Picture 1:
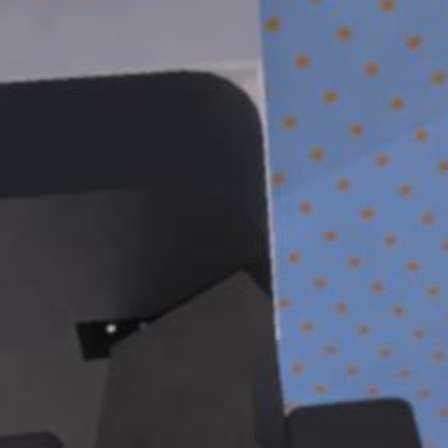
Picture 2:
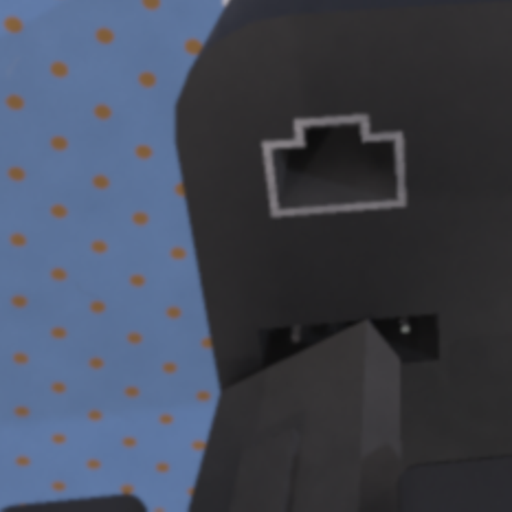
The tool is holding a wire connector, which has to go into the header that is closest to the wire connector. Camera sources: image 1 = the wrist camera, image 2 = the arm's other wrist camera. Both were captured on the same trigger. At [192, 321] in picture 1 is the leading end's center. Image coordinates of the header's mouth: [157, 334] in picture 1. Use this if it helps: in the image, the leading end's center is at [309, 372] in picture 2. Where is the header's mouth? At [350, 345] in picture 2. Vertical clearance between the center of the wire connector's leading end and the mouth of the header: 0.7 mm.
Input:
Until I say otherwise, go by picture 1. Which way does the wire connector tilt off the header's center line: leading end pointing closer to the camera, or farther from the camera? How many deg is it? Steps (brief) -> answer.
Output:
If it were straight, the wire connector would be seen about 51° from end-on
It's seen about 51° from end-on
Its back end leans 51 - 51 = 0°
=> 0 degrees
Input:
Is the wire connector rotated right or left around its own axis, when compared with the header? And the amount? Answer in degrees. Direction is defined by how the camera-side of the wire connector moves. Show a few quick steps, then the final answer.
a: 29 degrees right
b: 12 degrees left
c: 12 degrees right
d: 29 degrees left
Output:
Across its leading end, its midline runs from [128, 358] to [257, 283]
Matched to the header, that would run from [113, 332] to [269, 310]
So it's rolled about 29° left
=> d
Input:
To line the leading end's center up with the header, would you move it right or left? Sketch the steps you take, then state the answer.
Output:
Leading end at [192, 321], header at [157, 334]
Gap along the axis ≈ 0.7 mm
Pushed straight in, it lands at [193, 316]
Its miss has a component of 33.0 px right
Scale that way ≈ 7.78 px/mm
Offset = 33.0 / 7.78 = 4.2 mm
=> left
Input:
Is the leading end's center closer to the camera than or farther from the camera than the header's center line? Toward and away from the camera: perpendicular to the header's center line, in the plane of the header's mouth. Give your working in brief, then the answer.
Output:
Picture 1: leading end at [192, 321], header at [157, 334]
Picture 2: leading end at [309, 372], header at [350, 345]
Let g be the gap along the axis, d the offset away from picture 1's camera, and s the offset to the right in picture 1
s ≈ 4.2 mm
In picture 1 it looks -1.7 mm out along the axis: 0.79 g + 0.61 d - 0.02 s = -1.7
In picture 2 it looks 2.6 mm out along the axis: 0.75 g - 0.66 d - 0.09 s = 2.6
Solving: g = 0.8 mm, d = -3.6 mm
=> closer
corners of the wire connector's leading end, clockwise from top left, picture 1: [112, 344], [243, 267], [271, 298], [144, 372]
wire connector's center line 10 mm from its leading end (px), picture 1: [189, 402]
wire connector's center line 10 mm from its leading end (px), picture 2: [296, 466]
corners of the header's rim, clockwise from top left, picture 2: [257, 329], [438, 313], [439, 360], [264, 376]
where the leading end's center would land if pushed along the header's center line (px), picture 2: [309, 367]
